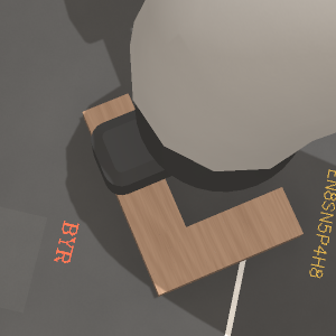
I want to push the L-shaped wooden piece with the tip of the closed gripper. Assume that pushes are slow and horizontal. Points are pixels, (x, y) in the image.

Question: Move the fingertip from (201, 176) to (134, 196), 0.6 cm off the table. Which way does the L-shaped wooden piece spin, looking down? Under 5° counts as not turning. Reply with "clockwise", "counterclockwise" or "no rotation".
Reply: counterclockwise

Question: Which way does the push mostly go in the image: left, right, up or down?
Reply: left
